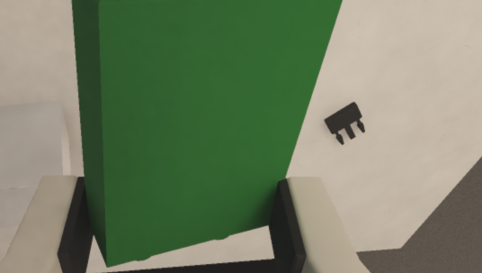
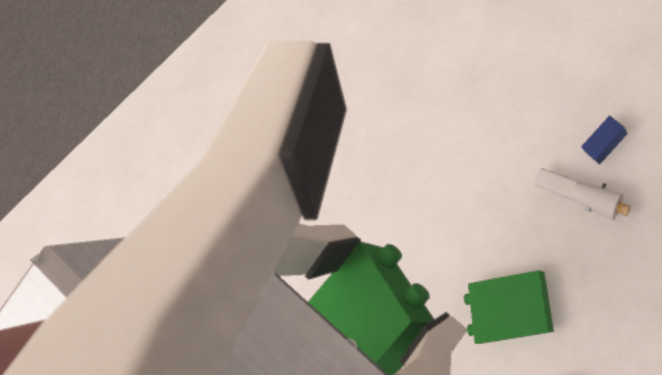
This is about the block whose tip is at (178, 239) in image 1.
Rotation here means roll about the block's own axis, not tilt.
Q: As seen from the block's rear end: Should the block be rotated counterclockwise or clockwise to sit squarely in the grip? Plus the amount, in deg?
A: 24 degrees clockwise

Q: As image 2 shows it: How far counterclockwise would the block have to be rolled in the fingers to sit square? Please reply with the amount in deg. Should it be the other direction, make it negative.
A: 24

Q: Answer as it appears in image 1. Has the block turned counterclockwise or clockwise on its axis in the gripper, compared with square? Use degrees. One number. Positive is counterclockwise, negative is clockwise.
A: 24

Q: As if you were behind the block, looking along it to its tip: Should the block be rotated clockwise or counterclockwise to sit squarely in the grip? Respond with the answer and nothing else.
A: clockwise
